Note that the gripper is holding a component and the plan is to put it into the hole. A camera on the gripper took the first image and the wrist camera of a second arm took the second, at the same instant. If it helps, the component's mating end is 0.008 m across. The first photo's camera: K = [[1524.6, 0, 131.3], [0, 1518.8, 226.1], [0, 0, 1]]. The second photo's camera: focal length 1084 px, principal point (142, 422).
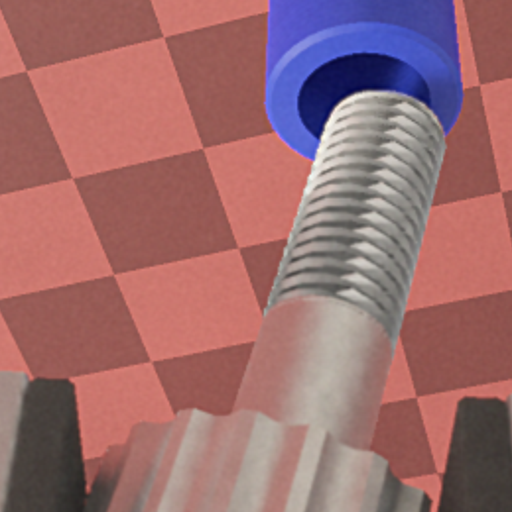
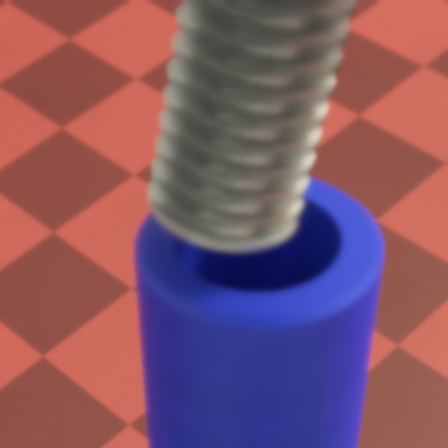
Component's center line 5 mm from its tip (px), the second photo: (240, 121)
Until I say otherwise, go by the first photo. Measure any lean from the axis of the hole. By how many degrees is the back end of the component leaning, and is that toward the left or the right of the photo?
12°, toward the left.
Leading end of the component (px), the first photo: (386, 133)
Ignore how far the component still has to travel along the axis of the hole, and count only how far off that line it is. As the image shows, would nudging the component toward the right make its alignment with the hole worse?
Yes
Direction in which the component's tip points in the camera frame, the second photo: [-0.14, 0.74, 0.66]
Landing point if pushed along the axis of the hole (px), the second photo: (221, 237)
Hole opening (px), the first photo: (363, 103)
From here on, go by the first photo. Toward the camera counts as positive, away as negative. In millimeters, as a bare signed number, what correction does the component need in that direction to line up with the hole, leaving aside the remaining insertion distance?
1.3
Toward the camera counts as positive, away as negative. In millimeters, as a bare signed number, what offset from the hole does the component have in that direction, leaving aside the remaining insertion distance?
-1.3
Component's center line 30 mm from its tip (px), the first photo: (280, 499)
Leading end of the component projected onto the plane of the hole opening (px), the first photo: (386, 116)
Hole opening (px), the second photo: (257, 238)
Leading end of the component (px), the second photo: (221, 211)
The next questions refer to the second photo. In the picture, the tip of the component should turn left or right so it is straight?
right
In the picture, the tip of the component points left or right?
left
